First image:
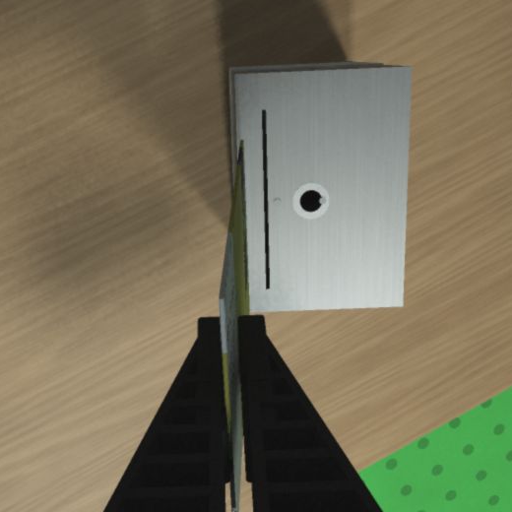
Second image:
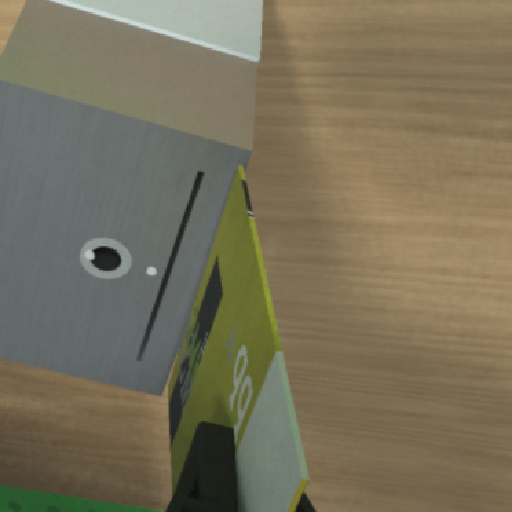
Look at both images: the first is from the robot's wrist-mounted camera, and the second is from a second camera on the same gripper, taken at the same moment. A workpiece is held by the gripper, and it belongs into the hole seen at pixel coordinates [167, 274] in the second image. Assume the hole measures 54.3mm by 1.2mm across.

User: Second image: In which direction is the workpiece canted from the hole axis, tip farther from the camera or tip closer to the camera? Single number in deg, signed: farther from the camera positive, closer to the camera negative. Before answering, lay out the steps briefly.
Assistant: Tip at [202, 283]
30 mm back along its center line: [211, 371]
If it were straight, that would be at [191, 390]
The difference has a component of 18.5 px closer to the camera
At about 3.87 px/mm, that's 18.5 / 3.87 = 4.8 mm
Its tail end leans asin(4.8 / 30) = 9° that way, so its tip points farther from the camera
Answer: +9

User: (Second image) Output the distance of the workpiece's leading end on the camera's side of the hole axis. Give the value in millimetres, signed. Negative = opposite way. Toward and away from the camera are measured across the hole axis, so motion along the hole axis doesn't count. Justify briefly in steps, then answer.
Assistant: The second image: tip at [202, 283], hole at [167, 274]
The first image: tip at [245, 229], hole at [266, 202]
Let g be the gap along the axis, d the offset away from the second image's camera, and s the offset to the right in the second image
s ≈ 7.5 mm
In the second image it looks 0.8 mm out along the axis: 0.64 g + 0.77 d - 0.02 s = 0.8
In the first image it looks 5.6 mm out along the axis: 0.22 g - 0.97 d - 0.11 s = 5.6
Solving: g = 7.4 mm, d = -4.9 mm
Answer: +4.9

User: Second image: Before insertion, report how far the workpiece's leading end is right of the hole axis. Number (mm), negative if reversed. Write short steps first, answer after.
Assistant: Tip at [202, 283], hole at [167, 274]
Gap along the axis ≈ 7.4 mm
Pushed straight in, it lands at [204, 261]
Its miss has a component of 35.5 px right
Scale that way ≈ 4.73 px/mm
Offset = 35.5 / 4.73 = 7.5 mm
Answer: +7.5
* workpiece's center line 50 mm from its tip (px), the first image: [237, 322]
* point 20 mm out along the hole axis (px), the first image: [270, 218]
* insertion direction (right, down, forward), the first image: [0.00, -0.29, 0.96]
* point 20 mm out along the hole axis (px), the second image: [157, 339]
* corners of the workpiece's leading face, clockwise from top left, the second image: [236, 170], [240, 171], [173, 381], [169, 380]
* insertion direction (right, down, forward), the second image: [0.06, -0.69, 0.72]
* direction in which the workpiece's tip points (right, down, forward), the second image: [-0.06, -0.58, 0.81]
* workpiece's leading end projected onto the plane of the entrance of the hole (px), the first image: [244, 223]

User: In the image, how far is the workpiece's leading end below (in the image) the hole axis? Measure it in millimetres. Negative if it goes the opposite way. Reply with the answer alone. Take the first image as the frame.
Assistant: +6.4

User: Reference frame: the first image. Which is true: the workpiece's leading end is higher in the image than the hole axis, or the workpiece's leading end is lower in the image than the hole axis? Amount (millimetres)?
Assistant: lower, 6.4 mm

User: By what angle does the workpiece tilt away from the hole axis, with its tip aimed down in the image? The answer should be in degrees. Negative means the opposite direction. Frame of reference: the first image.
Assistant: -10

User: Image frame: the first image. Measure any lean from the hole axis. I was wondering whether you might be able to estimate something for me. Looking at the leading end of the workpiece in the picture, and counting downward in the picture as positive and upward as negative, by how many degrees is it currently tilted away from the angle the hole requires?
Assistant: -10°
